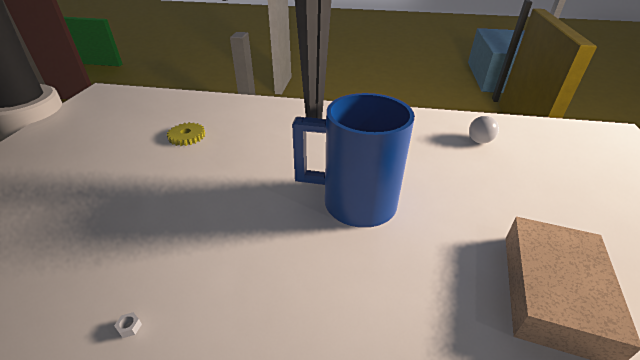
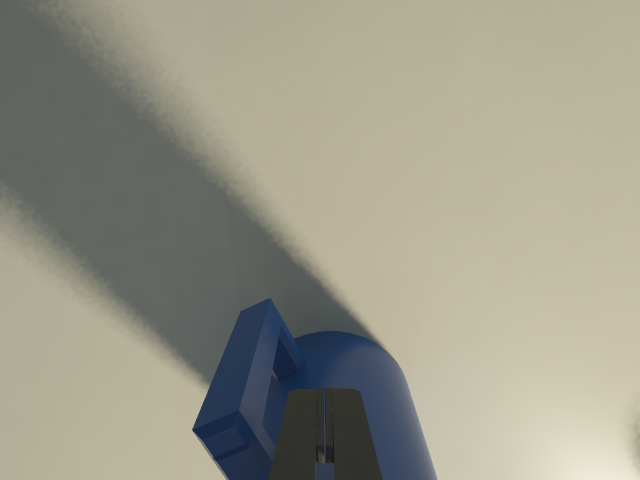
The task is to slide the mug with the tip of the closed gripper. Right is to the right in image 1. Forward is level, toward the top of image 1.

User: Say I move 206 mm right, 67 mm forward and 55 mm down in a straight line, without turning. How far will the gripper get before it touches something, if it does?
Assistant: About 28 mm
